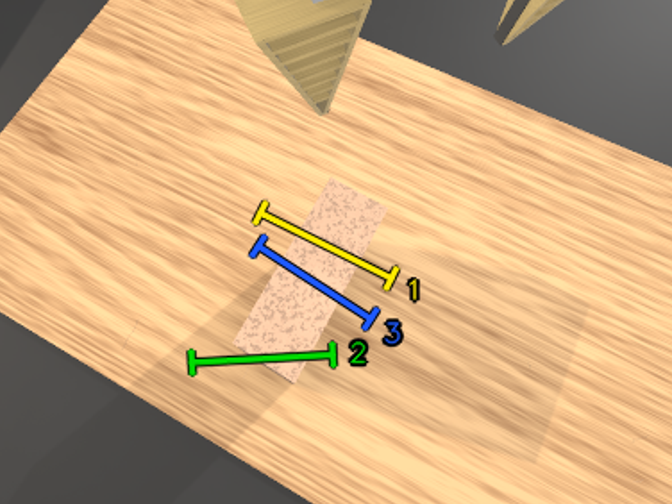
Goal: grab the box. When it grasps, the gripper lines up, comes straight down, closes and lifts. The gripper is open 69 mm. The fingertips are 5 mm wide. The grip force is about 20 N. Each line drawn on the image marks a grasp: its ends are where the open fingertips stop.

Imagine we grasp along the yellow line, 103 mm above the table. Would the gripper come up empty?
Yes.
